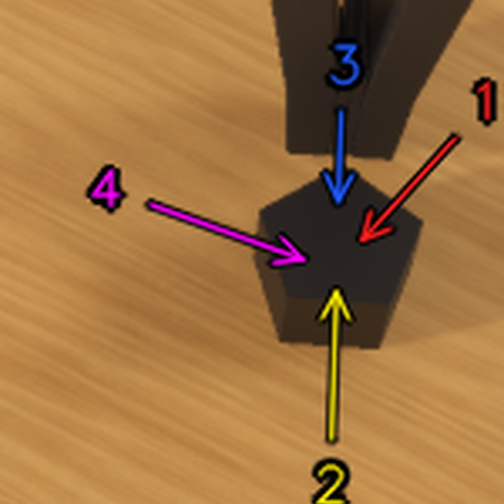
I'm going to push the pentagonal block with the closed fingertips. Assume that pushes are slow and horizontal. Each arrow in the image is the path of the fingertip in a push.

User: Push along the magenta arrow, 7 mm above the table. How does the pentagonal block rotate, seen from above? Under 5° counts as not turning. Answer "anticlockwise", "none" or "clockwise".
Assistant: none
